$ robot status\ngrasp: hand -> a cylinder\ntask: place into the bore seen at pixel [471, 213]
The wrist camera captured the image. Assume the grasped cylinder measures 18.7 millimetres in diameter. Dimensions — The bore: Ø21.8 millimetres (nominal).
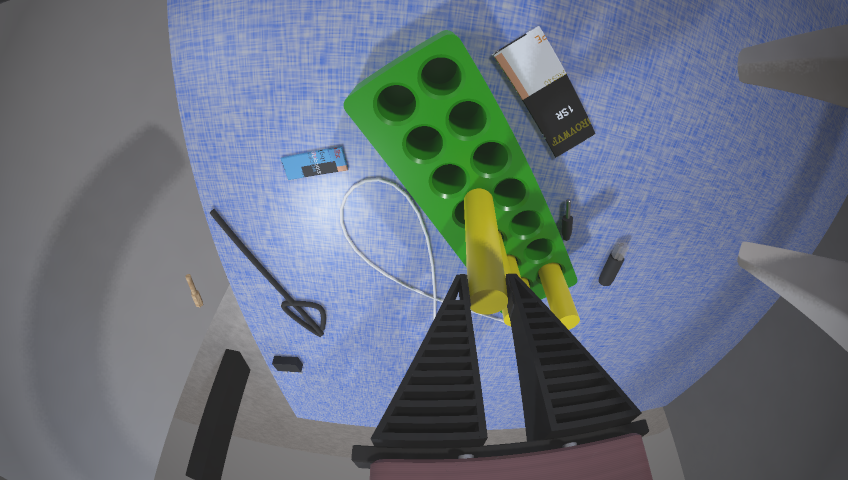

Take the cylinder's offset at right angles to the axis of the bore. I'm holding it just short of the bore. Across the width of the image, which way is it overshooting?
To the right.

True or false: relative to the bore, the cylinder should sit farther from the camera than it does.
True

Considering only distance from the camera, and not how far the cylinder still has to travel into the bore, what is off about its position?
It is too close to the camera

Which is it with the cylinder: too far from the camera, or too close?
Too close to the camera, 10.5 mm.

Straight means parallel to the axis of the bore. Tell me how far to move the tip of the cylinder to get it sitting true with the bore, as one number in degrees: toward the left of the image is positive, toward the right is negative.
4.0°

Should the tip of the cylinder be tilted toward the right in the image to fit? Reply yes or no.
no

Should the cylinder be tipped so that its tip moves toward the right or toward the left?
Its tip should move toward the left.
